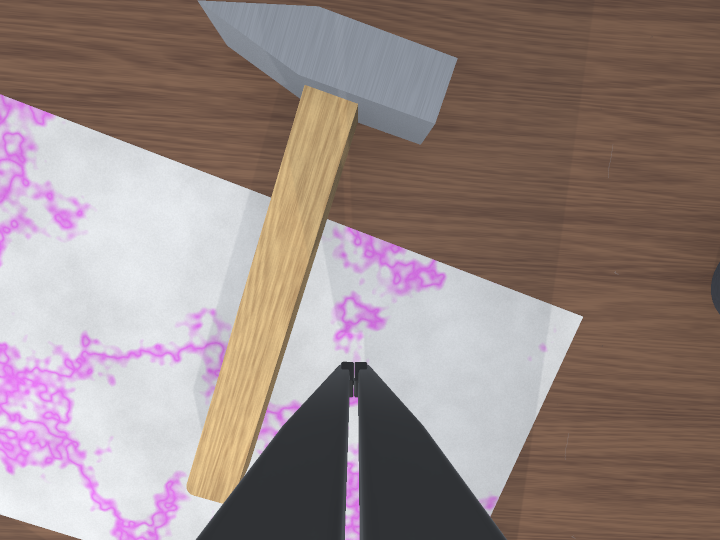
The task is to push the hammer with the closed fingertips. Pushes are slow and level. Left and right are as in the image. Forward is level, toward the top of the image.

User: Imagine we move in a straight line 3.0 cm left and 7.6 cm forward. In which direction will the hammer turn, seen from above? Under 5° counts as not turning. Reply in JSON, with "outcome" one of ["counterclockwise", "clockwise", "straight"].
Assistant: {"outcome": "clockwise"}
